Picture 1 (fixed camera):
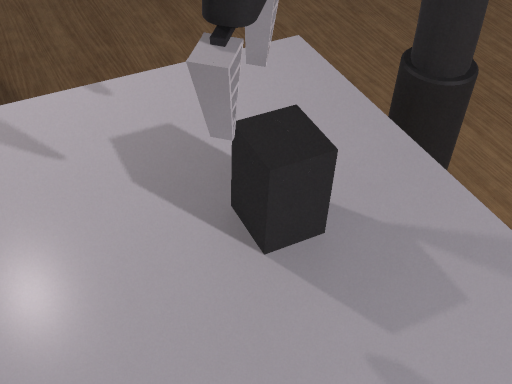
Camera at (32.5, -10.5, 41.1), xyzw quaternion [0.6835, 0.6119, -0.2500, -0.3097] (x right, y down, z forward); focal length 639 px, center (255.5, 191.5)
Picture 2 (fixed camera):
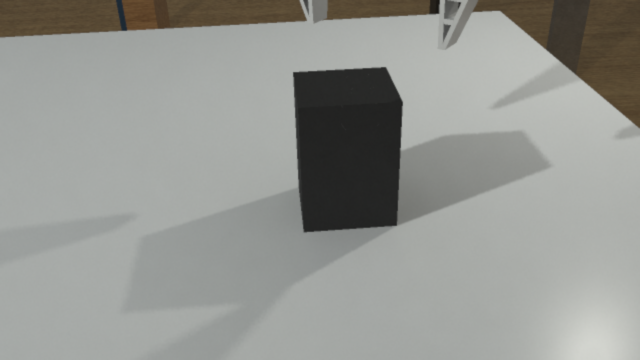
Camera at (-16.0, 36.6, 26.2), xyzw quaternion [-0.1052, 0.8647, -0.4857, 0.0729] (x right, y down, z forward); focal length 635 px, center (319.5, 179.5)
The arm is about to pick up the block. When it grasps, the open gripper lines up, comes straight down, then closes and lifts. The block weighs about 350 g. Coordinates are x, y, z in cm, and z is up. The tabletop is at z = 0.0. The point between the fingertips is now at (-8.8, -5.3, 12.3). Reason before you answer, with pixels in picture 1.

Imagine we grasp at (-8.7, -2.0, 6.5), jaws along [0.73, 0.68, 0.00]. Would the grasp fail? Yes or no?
Open fingertips: (235, 128) and (325, 178)
Their height above the table: 6.5 cm
Way in: a finger hits the block at (338, 149).
Answer: Yes
